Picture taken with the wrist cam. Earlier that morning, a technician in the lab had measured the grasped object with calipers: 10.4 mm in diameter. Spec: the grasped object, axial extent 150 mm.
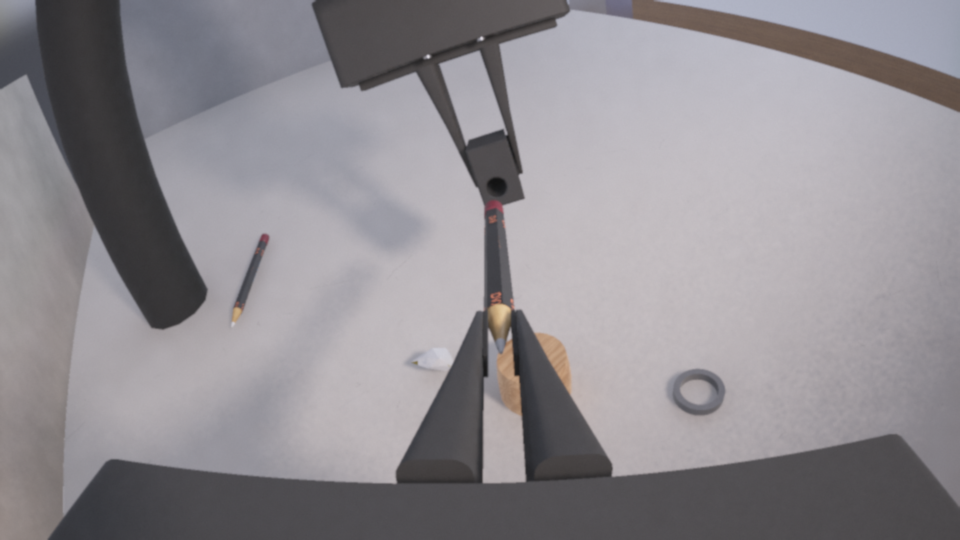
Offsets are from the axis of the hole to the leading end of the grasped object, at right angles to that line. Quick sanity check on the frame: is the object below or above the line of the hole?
Below
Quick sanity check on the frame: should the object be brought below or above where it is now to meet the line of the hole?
Above
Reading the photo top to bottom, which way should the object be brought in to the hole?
Toward the top
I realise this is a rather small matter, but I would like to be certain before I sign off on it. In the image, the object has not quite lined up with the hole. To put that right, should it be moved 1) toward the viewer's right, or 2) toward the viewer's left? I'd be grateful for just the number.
1
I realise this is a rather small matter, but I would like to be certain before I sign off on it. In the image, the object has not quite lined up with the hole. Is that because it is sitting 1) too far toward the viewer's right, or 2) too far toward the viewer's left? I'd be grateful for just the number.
2
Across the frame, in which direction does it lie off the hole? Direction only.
left
